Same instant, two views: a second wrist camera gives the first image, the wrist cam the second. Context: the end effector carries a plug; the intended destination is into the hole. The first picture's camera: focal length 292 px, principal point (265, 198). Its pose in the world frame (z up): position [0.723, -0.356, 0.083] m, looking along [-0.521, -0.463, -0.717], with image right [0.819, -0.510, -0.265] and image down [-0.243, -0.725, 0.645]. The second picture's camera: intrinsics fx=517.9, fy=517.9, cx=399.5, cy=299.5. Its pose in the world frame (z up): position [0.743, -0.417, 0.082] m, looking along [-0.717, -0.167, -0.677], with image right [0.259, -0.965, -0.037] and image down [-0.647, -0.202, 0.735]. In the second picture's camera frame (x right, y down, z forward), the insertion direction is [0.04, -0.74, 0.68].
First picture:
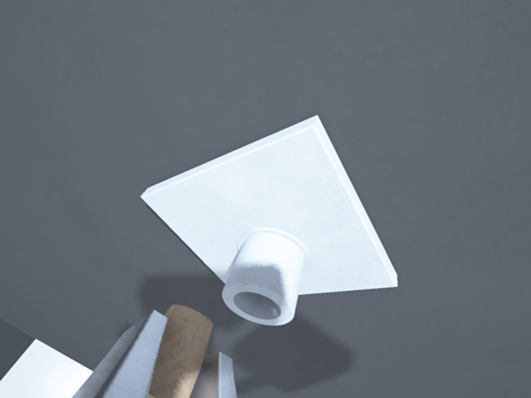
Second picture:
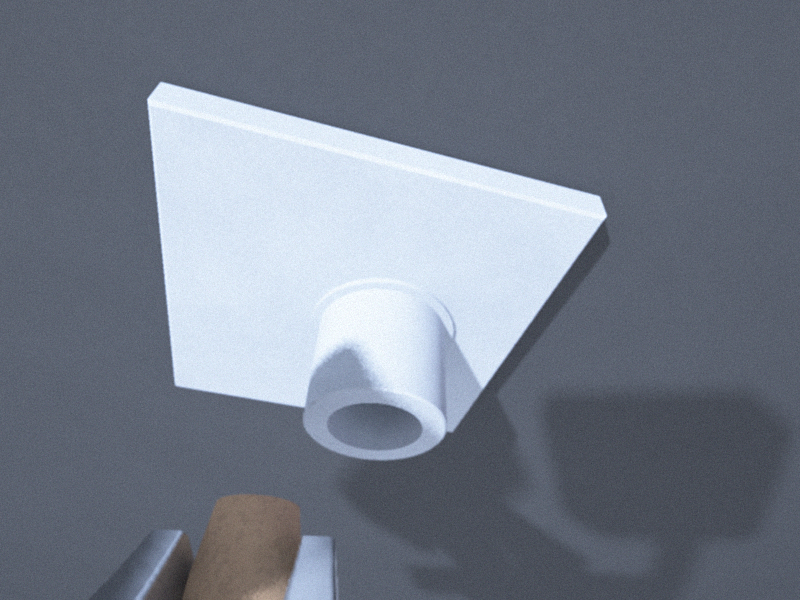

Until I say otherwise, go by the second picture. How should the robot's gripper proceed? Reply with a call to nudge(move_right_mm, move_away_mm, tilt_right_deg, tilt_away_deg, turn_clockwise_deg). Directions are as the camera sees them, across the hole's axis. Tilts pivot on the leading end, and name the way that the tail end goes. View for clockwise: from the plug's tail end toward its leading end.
nudge(19.3, -7.4, -2, -6, 0)
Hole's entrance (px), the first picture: (256, 306)
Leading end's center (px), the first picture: (191, 316)
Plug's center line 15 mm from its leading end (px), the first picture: (167, 365)
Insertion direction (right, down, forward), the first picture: [0.26, -0.64, 0.72]
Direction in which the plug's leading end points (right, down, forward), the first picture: [0.31, -0.70, 0.64]
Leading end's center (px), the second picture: (258, 506)
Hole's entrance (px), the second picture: (374, 428)
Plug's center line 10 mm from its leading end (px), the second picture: (248, 567)
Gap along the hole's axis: 14.4 mm
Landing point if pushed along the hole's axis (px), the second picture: (274, 434)
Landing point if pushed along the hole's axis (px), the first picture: (209, 278)

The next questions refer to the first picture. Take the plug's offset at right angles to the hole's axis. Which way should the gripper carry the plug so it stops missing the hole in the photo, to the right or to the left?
It should carry it to the right.

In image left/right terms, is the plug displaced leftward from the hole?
Yes
